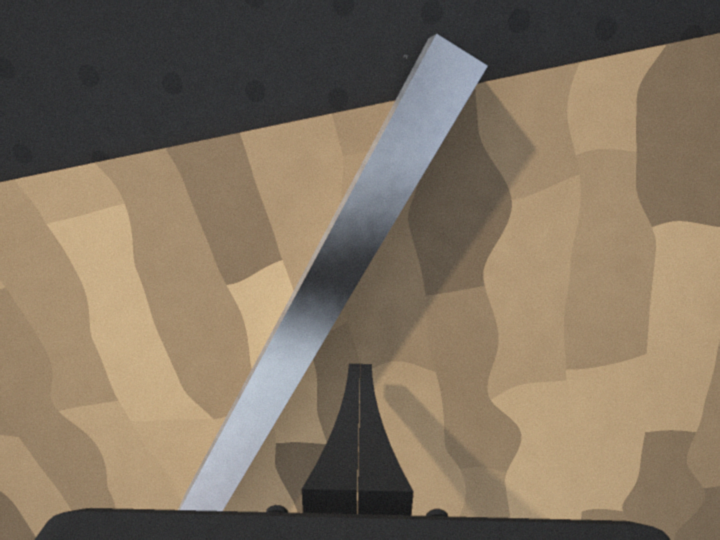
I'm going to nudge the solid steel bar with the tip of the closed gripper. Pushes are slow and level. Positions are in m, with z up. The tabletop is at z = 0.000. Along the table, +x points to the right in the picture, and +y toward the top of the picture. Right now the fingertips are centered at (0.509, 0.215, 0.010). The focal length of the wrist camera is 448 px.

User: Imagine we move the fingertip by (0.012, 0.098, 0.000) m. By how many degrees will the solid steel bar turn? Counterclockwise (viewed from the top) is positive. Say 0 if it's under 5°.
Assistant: 8

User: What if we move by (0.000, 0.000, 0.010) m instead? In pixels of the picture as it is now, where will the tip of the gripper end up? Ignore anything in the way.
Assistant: (359, 386)
